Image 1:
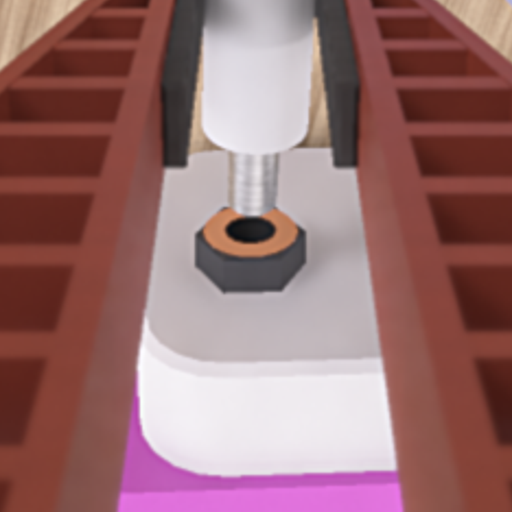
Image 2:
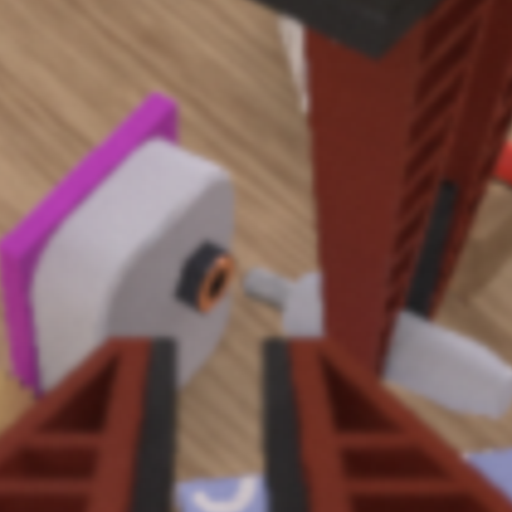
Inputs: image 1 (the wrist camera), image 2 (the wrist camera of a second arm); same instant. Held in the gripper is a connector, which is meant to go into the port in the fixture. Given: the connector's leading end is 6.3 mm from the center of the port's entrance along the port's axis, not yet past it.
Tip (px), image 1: (252, 206)
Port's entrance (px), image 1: (250, 230)
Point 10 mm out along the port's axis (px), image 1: (250, 155)
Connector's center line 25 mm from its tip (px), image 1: (259, 9)
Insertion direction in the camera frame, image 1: [0.00, 0.93, 0.37]
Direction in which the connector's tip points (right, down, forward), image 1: [-0.03, 0.88, 0.47]
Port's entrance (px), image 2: (217, 283)
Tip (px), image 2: (248, 279)
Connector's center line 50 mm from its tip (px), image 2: (505, 394)
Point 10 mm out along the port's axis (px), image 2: (265, 308)
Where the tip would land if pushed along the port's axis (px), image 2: (217, 264)
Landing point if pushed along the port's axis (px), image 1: (252, 254)
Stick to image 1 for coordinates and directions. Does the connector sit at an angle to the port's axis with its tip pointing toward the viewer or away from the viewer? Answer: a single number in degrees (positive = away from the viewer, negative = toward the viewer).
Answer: 6
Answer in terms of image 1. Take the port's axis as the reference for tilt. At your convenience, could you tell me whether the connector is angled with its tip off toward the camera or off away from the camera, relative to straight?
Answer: Away
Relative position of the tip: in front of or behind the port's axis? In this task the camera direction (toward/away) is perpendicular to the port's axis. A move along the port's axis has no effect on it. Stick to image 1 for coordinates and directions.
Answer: In front
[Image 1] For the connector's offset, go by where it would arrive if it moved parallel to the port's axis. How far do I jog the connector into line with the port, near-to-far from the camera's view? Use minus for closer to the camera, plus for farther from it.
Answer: +5.1 mm
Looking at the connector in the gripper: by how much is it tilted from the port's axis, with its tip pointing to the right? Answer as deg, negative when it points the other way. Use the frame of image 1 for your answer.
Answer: -2
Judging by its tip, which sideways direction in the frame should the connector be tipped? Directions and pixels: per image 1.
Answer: Right
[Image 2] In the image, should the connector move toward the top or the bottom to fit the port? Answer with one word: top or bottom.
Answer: bottom
